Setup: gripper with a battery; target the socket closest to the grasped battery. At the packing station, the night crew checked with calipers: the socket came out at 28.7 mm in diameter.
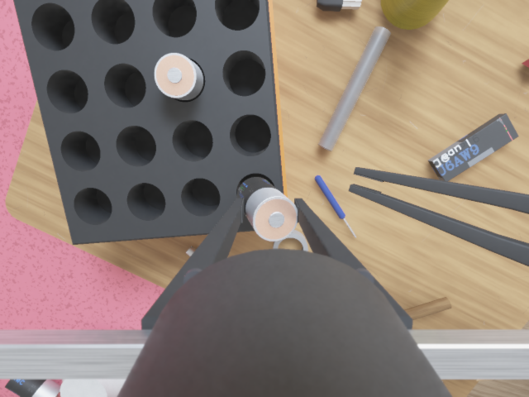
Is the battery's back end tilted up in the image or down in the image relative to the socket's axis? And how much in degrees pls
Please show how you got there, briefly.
Leading end at (255, 195)
50 mm back along its center line: (276, 219)
If it were straight, that would be at (249, 215)
The difference has a component of 4.6 px down in the image
At about 1.78 px/mm, that's 4.6 / 1.78 = 2.6 mm
Its back end leans asin(2.6 / 50) = 3° that way, so its leading end points up in the image
Final answer: 3° down

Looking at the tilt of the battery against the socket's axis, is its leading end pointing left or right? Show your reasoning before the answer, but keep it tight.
Leading end at (255, 195)
50 mm back along its center line: (276, 219)
If it were straight, that would be at (249, 215)
The difference has a component of 26.5 px right
At about 1.85 px/mm, that's 26.5 / 1.85 = 14.3 mm
Its back end leans asin(14.3 / 50) = 17° that way, so its leading end points left
Final answer: left
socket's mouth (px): (256, 192)
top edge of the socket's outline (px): (255, 173)
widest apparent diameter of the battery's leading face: 38 px
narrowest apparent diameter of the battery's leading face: 35 px
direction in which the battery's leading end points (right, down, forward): [-0.25, -0.27, 0.93]
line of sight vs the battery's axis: 20°
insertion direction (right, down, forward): [0.03, -0.23, 0.97]
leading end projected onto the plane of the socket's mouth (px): (256, 192)
